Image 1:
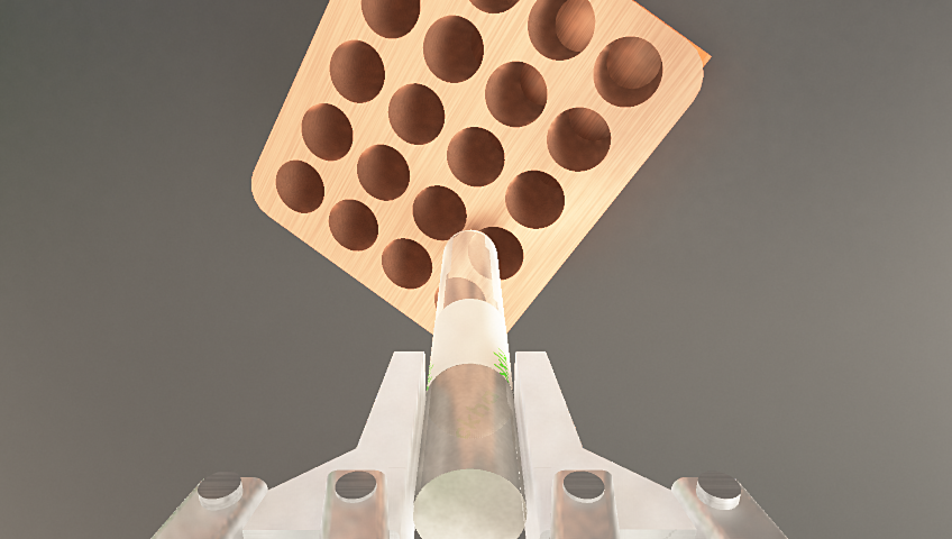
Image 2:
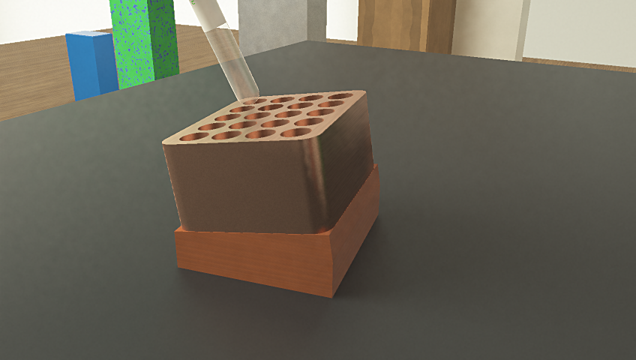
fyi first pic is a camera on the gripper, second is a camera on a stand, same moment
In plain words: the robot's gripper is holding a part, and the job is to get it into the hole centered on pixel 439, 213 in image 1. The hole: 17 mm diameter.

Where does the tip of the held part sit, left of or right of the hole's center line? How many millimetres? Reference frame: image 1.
right, 10.2 mm

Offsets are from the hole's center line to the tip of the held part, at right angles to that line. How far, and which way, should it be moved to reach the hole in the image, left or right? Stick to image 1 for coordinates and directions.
10.2 mm left

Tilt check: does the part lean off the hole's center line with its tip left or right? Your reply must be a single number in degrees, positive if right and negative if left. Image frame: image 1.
-16

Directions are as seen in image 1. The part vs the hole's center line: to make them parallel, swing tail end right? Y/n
no

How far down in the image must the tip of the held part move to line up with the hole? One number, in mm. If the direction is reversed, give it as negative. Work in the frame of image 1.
-8.9

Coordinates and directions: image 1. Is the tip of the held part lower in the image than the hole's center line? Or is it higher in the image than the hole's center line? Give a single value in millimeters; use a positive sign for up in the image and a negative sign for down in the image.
-8.9
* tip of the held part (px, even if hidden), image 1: x=470, y=248
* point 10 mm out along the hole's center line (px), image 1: x=428, y=223
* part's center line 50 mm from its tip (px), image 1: x=469, y=325
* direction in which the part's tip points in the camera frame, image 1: [0.00, -0.38, 0.93]
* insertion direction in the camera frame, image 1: [0.27, -0.37, 0.89]
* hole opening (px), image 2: x=270, y=107
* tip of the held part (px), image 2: x=252, y=103
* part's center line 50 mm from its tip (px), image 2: x=217, y=31
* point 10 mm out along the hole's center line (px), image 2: x=268, y=92
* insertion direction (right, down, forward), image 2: [0.13, 0.93, 0.33]
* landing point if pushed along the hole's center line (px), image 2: x=253, y=107
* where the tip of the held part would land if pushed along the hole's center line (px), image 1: x=472, y=244
